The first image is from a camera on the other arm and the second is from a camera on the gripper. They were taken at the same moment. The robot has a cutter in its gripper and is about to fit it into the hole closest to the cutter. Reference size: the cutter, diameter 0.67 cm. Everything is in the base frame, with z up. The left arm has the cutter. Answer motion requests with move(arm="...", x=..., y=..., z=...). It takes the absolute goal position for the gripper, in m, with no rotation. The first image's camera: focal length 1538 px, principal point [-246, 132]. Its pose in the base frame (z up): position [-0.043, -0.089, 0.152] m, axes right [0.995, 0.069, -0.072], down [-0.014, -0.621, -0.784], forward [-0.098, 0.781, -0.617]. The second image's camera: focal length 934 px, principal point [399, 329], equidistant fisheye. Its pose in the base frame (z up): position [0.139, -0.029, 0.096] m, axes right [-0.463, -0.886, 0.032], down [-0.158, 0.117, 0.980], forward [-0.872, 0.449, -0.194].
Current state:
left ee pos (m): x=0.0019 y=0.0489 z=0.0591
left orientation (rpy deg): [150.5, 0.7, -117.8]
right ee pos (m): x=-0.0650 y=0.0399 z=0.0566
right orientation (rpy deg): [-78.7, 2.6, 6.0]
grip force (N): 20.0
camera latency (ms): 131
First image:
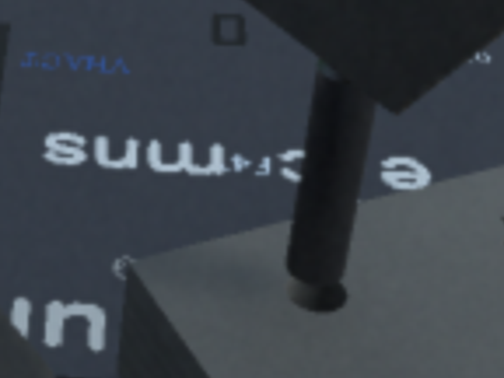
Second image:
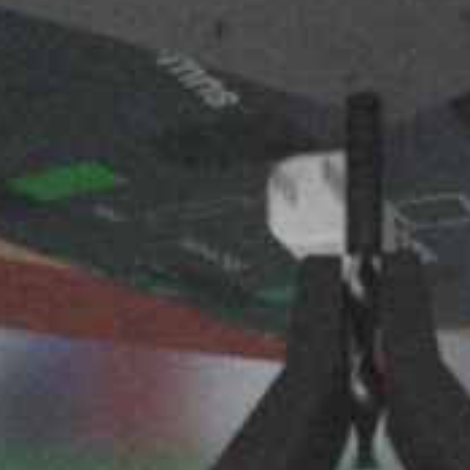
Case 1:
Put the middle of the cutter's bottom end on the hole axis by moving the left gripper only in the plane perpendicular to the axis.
move(arm="left", x=0.0025, y=0.0486, z=0.0591)
